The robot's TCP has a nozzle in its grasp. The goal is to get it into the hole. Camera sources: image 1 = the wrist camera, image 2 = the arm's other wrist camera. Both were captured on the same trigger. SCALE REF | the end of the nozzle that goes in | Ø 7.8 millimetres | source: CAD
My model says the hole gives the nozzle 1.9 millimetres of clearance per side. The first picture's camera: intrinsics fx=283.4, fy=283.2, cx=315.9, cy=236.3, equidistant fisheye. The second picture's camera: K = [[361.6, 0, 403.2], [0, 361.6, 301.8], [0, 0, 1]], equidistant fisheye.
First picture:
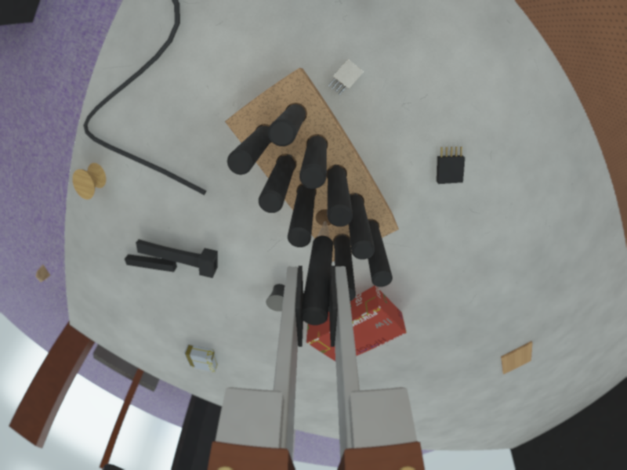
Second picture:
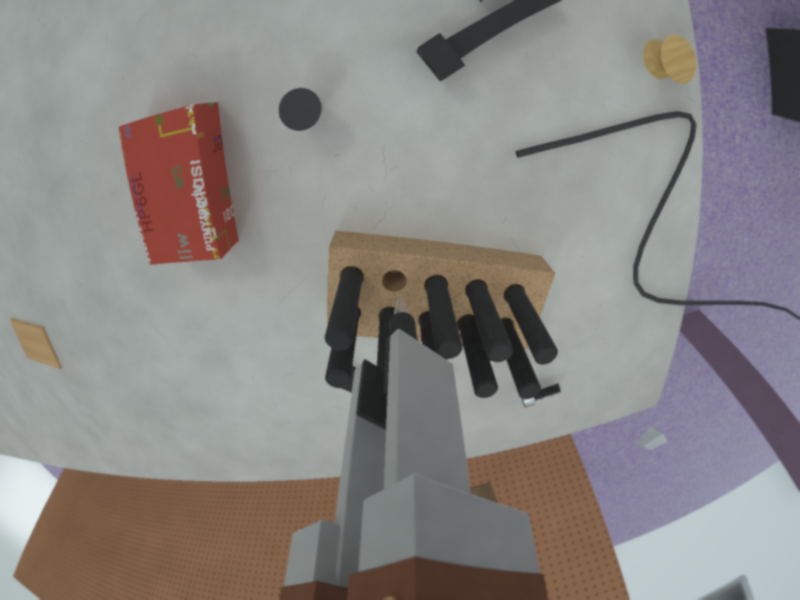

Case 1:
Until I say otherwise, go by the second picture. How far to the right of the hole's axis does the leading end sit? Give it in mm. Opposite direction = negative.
2
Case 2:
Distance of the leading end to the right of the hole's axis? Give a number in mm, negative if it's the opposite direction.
2
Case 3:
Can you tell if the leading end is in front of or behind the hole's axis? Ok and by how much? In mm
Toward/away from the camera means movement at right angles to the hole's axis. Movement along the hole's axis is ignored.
2 mm behind
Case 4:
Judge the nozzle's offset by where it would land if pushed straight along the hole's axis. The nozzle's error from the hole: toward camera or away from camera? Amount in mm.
Away from camera, 2 mm.
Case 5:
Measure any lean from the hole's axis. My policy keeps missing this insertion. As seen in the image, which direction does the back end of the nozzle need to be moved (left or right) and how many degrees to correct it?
Left, 2 degrees
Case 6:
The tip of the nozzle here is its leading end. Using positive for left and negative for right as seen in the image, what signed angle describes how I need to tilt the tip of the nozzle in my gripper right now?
-2°
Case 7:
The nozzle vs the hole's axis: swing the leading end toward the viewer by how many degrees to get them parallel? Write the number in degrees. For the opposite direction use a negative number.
2
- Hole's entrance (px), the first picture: (325, 217)
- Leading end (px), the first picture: (325, 222)
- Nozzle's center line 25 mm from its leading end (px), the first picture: (322, 248)
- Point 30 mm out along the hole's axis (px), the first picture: (324, 246)
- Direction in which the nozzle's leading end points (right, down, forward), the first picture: [0.09, -0.55, 0.83]
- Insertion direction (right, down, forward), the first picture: [0.04, -0.55, 0.84]
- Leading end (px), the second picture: (399, 297)
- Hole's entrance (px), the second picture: (394, 281)
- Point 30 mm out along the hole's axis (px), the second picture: (394, 316)
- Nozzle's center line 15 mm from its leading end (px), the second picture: (401, 314)
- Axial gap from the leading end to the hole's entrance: 11 mm
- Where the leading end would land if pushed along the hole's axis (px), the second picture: (399, 285)
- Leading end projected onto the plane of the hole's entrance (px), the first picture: (325, 212)
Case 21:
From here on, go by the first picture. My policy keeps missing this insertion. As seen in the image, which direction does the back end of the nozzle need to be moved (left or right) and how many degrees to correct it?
Right, 3 degrees
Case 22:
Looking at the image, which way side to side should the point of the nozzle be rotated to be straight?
Left
